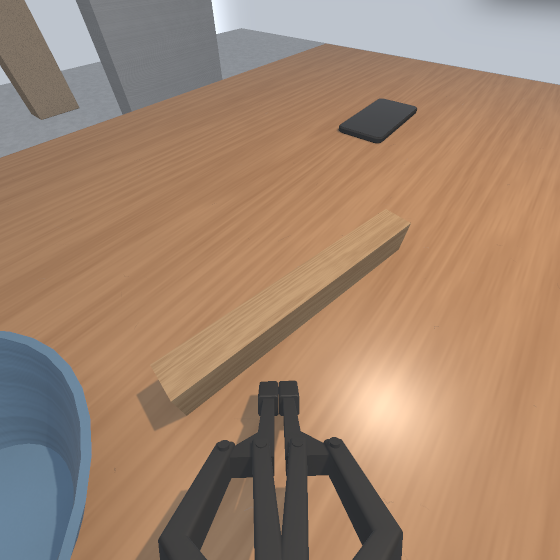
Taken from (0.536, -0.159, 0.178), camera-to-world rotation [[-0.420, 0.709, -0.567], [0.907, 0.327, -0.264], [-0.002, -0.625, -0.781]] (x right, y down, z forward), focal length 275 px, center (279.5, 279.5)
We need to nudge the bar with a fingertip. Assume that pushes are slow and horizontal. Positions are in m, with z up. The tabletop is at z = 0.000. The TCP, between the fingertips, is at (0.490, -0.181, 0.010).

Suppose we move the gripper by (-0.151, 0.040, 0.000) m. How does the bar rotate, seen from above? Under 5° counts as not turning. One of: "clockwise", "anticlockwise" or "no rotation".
no rotation
